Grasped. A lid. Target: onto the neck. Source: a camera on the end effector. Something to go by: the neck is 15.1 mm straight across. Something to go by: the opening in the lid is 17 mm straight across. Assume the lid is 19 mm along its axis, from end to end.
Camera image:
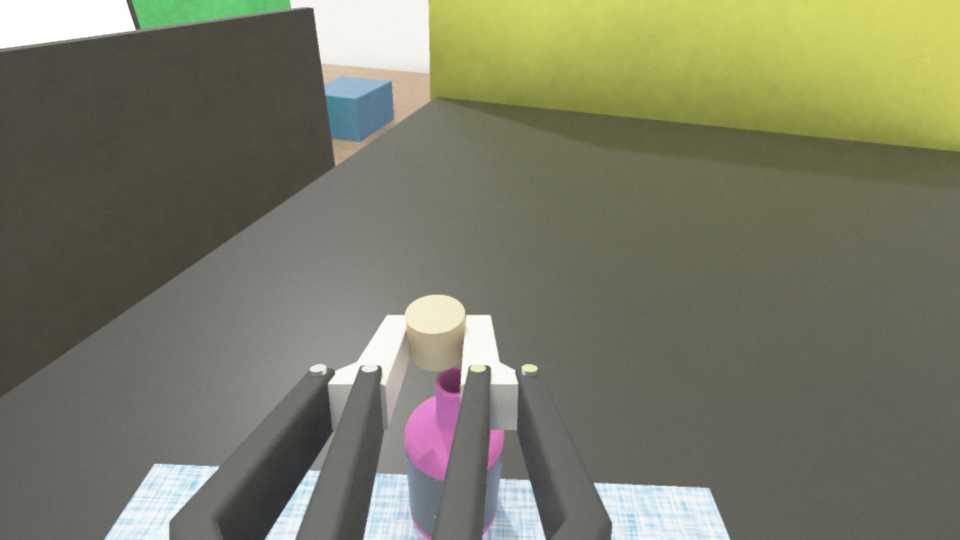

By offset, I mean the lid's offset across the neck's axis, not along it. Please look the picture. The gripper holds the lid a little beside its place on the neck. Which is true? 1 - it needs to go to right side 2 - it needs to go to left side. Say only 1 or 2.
1

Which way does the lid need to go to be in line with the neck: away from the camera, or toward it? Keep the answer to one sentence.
It needs to go toward the camera.

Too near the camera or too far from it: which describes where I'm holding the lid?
Too far from it.

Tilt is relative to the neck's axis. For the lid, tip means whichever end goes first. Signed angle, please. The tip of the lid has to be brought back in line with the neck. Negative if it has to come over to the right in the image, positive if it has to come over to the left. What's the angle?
2°
